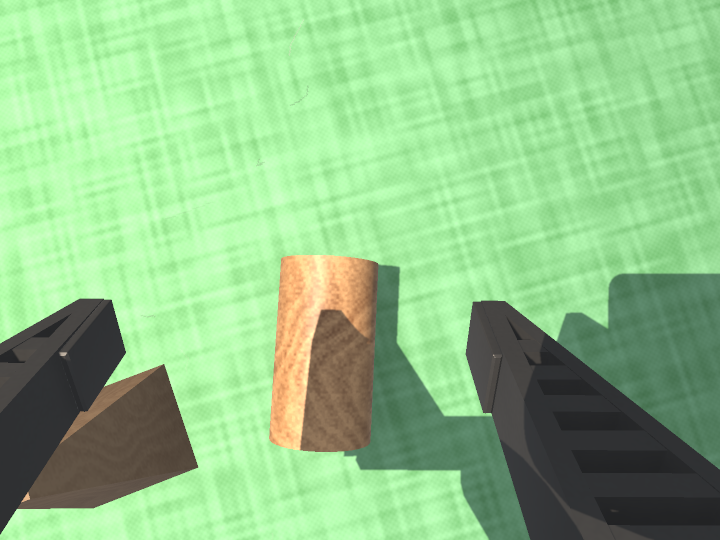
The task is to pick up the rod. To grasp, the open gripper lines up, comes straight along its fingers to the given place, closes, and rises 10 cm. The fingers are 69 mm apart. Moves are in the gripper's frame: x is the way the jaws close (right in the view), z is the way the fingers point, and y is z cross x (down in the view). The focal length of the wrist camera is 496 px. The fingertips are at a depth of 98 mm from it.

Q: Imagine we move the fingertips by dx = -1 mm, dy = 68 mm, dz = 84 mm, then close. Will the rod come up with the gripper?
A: Yes
